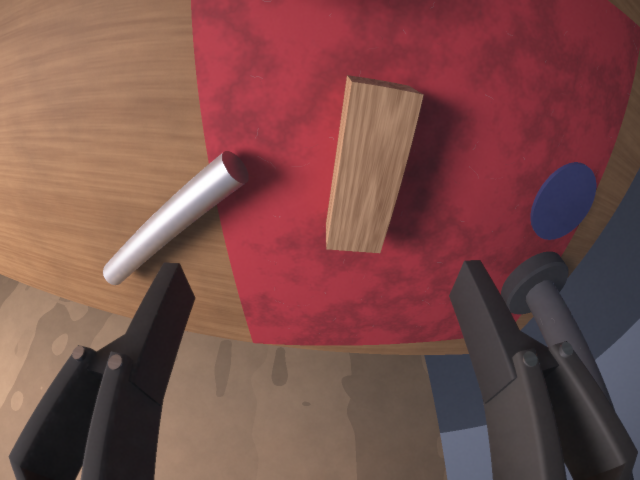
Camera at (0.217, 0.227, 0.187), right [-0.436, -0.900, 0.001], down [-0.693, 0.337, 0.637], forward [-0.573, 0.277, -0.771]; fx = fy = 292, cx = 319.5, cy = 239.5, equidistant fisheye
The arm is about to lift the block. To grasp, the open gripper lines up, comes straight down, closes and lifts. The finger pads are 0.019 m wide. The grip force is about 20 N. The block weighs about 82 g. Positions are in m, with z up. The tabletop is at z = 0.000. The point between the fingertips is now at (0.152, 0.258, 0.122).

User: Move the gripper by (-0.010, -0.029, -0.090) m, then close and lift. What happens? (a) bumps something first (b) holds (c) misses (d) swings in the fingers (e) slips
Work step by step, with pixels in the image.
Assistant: Open fingertips: (291, 161) and (449, 165)
Their height above the table: 0.033 m
Way in: clear.
Between the pads: nothing. They close 0.003 m short of it.
Answer: c

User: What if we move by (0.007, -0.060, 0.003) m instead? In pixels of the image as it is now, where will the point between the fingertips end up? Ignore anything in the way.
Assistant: (497, 209)

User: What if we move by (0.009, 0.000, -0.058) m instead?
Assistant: (312, 179)
